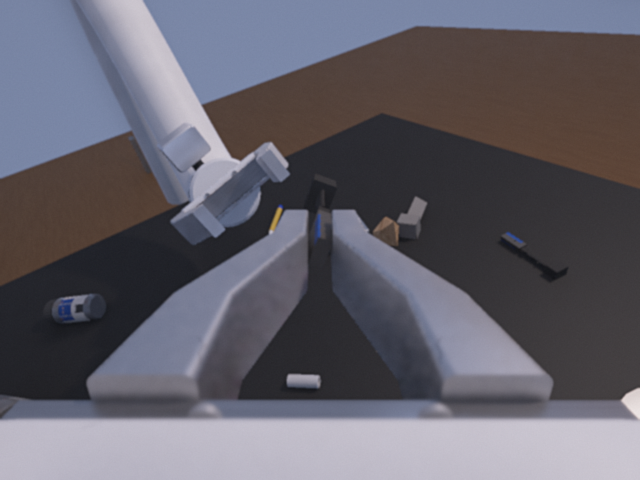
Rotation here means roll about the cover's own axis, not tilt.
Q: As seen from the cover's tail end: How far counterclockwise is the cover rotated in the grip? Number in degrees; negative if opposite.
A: -20
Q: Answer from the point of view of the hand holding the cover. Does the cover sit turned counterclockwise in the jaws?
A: No
